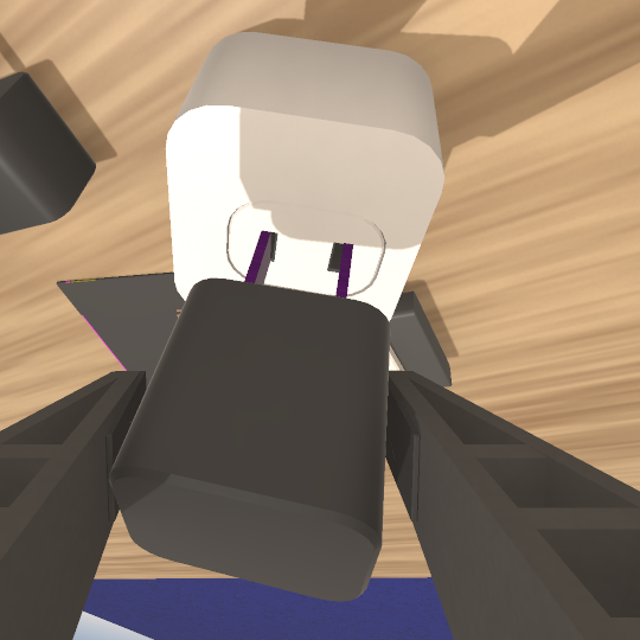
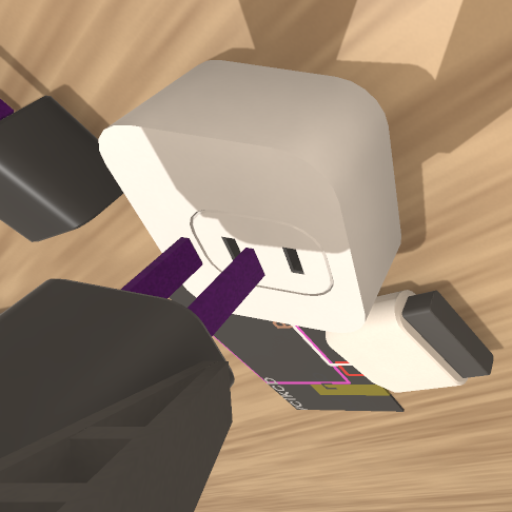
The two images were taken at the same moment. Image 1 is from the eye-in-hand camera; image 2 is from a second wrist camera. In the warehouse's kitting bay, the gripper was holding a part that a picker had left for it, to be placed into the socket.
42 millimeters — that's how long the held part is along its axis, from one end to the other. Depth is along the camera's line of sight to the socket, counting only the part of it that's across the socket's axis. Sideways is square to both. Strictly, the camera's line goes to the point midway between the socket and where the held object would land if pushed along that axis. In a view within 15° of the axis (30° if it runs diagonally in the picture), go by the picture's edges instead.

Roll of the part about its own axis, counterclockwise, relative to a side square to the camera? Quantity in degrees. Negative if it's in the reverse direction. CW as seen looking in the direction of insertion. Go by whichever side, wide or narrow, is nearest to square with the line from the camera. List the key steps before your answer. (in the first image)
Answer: Across its tip, its midline runs from [261, 244] to [351, 257]
Square to the camera, that would run from [262, 240] to [350, 261]
So it's rolled about 6° counterclockwise
Answer: +6
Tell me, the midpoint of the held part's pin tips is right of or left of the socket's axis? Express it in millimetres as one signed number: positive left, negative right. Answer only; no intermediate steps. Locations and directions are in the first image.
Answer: -0.5
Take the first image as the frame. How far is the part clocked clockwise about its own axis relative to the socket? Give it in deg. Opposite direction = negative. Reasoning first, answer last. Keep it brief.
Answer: Across its tip, its midline runs from [261, 244] to [351, 257]
Matched to the socket, that would run from [261, 241] to [350, 260]
So it's rolled about 5° counterclockwise
Answer: -5
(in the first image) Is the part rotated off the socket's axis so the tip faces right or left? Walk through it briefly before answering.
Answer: Tip at [306, 251]
30 mm back along its center line: [266, 425]
If it were straight, that would be at [280, 437]
The difference has a component of 15.4 px left
At about 8.72 px/mm, that's 15.4 / 8.72 = 1.8 mm
Its tail end leans asin(1.8 / 30) = 3° that way, so its tip points right
Answer: right
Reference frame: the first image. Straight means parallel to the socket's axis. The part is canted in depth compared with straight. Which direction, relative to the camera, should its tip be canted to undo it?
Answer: Toward the camera
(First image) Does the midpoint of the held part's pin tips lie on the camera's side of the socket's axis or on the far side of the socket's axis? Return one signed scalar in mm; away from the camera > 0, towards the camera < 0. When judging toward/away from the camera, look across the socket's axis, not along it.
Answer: -9.3
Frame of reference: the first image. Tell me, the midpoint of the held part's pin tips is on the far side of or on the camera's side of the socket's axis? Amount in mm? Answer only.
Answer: camera's side, 9.3 mm
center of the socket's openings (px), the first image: [303, 252]
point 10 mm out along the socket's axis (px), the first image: [296, 295]
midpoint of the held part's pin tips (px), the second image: [225, 254]
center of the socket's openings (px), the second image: [263, 255]
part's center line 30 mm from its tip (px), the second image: [69, 410]
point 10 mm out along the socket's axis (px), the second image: [235, 294]
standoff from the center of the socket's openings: 8.3 mm
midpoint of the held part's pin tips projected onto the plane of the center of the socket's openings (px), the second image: [250, 223]
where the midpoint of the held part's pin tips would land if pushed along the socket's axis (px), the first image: [310, 215]
